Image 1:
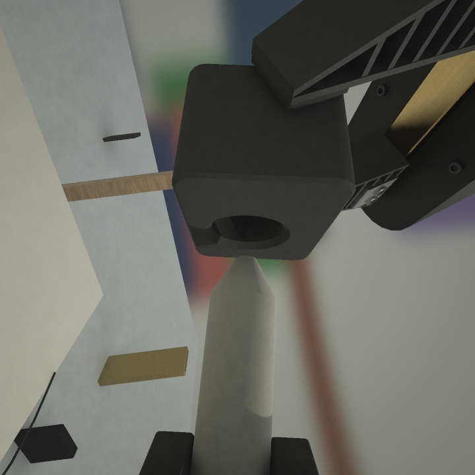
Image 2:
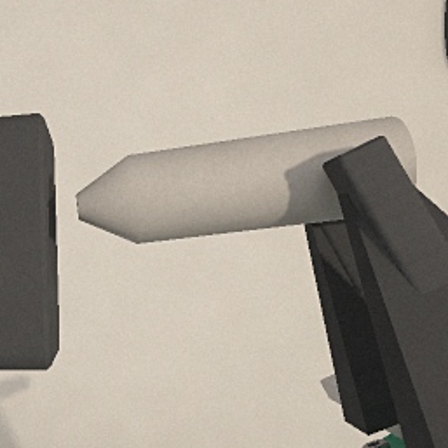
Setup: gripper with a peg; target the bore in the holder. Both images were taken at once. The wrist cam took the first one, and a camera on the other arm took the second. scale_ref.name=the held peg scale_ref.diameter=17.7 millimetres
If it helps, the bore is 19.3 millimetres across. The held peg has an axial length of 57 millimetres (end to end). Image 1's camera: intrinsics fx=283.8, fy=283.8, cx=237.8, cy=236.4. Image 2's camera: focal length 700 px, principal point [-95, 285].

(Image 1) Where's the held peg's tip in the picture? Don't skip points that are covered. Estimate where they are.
[246, 258]
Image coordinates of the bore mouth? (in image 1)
[246, 234]
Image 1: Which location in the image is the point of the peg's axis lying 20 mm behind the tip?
[240, 334]
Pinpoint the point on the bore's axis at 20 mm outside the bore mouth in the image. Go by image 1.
[244, 310]
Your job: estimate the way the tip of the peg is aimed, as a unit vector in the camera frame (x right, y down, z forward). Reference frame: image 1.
[0.08, -0.95, 0.31]
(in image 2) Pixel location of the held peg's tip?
[77, 207]
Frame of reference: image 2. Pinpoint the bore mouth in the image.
[52, 229]
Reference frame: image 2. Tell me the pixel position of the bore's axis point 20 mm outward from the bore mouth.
[155, 224]
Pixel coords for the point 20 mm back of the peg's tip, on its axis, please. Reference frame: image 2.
[181, 193]
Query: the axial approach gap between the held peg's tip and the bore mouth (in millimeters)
5.1 mm
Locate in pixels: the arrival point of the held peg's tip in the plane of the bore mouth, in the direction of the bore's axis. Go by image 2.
[51, 208]
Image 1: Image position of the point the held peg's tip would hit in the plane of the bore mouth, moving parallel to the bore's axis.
[247, 240]
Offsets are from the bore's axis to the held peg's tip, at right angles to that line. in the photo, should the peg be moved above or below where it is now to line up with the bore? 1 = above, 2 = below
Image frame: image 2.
2
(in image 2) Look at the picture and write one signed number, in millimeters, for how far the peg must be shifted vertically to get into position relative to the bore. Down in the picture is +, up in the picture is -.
+4.3 mm
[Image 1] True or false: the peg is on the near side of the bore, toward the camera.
False
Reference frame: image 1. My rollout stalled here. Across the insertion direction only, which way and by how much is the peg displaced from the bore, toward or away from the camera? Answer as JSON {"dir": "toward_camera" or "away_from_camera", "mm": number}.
{"dir": "away_from_camera", "mm": 4.3}
